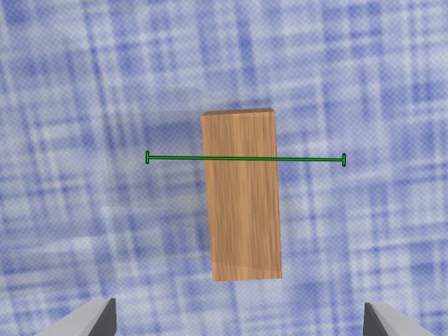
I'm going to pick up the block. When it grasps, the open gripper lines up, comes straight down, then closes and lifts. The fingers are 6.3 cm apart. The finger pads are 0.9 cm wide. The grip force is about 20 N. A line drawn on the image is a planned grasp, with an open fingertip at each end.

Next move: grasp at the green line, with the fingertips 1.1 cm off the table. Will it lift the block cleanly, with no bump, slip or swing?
Yes
